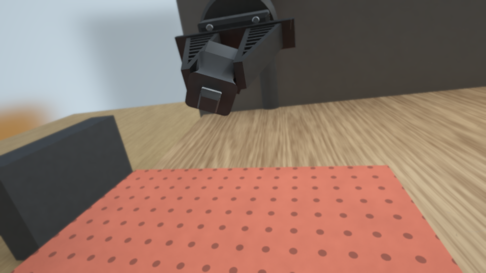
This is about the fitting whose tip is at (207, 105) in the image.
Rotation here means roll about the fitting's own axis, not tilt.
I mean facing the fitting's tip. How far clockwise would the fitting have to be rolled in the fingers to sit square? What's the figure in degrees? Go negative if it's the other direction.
-26
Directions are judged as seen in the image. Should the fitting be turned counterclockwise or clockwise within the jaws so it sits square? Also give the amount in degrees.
26° counterclockwise
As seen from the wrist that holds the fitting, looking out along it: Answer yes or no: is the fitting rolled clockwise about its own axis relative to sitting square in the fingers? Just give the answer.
no
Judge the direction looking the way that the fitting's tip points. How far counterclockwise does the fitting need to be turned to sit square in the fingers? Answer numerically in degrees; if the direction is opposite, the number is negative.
-26
